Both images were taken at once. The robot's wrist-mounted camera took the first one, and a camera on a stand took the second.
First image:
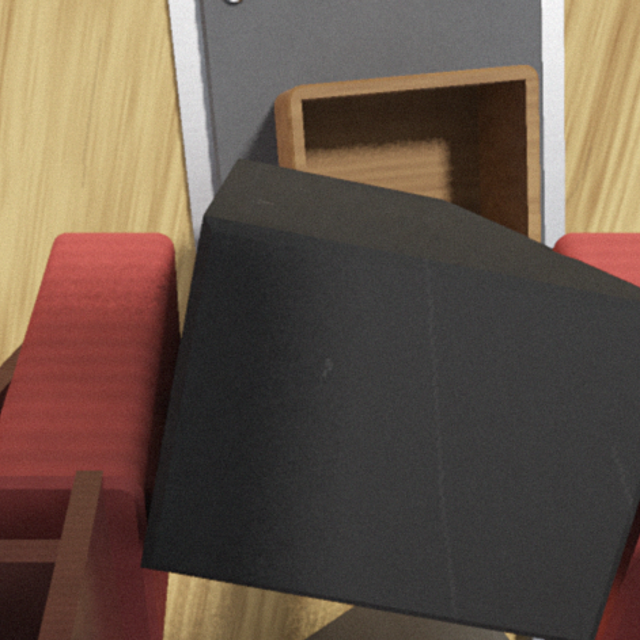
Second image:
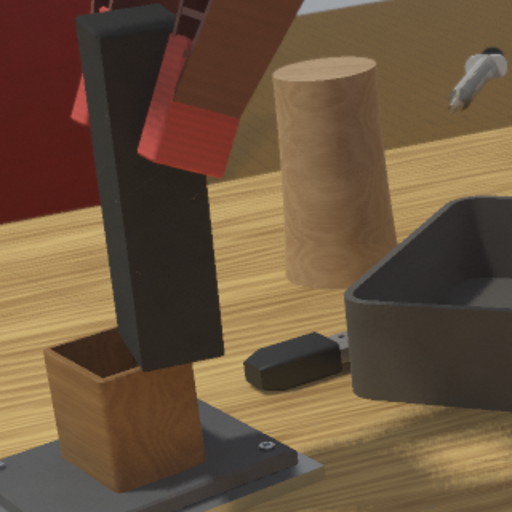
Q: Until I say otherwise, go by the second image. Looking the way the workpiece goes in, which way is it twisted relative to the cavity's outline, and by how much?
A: Clockwise, 16°
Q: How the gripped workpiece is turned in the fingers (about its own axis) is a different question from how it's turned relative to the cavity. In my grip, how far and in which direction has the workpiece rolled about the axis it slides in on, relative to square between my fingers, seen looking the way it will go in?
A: 11° clockwise
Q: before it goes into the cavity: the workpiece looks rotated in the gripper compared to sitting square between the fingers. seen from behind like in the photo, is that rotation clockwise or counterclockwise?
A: clockwise
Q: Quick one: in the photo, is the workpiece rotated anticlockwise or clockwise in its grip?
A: It's rotated clockwise in its grip.
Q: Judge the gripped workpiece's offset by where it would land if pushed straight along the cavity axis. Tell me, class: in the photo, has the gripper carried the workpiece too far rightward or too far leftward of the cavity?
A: It has carried it too far rightward.
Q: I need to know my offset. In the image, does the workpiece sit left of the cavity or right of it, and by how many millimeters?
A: Right of it, 13.6 mm
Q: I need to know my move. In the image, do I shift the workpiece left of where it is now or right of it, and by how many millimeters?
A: Left of it, 13.6 mm
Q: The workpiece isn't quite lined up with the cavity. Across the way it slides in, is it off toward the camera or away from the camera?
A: toward
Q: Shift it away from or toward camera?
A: Away
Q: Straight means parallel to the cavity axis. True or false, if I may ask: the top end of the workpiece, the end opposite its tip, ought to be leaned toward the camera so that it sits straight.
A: False
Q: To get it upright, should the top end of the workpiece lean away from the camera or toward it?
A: away
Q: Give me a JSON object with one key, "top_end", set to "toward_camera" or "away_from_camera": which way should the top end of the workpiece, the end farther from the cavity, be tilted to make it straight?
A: {"top_end": "away_from_camera"}
